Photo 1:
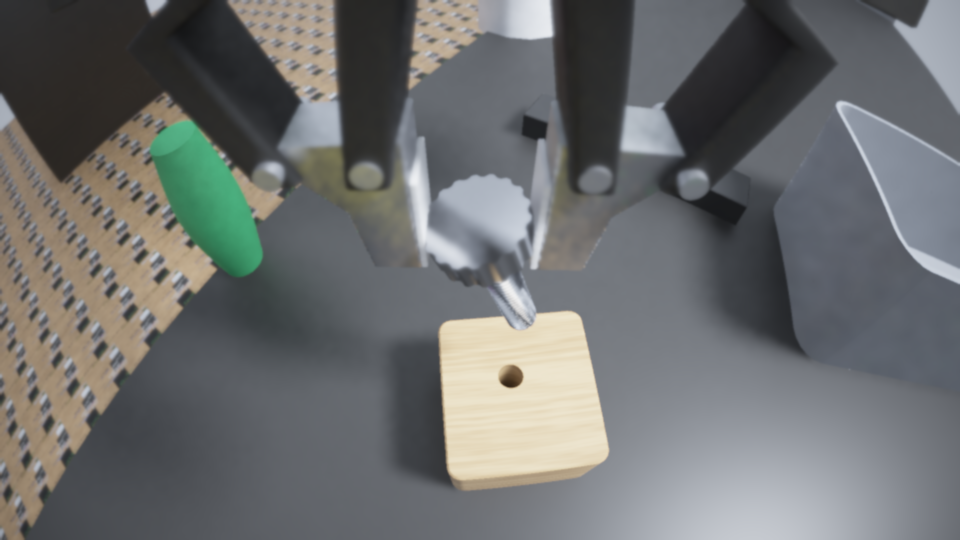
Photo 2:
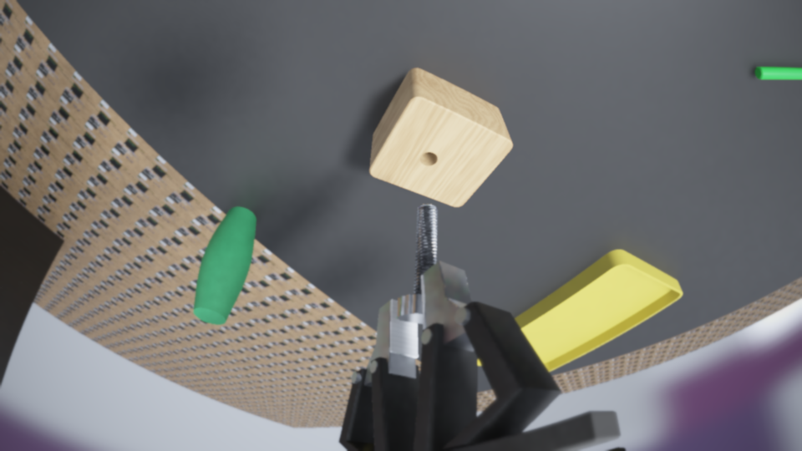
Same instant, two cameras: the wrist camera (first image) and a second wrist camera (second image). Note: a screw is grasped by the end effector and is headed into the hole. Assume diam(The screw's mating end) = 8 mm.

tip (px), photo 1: (521, 316)
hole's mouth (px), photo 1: (510, 376)
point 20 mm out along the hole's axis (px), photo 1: (516, 350)
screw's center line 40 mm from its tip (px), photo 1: (480, 230)
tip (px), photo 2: (427, 208)
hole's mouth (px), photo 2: (428, 159)
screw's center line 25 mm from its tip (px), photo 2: (425, 268)
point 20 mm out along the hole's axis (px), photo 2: (431, 188)
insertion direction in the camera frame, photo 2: [0.00, -0.75, 0.66]
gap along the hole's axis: 0.0337 m
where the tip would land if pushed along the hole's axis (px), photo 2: (423, 155)
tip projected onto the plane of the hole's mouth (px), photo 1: (511, 367)

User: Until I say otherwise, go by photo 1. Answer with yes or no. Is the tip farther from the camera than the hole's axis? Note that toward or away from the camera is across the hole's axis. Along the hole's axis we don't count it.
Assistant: yes

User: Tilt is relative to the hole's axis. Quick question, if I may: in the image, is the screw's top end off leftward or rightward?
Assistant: It is off 14° leftward.

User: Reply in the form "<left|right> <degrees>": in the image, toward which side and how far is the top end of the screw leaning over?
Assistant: left 14

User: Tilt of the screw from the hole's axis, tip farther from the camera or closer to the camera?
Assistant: farther
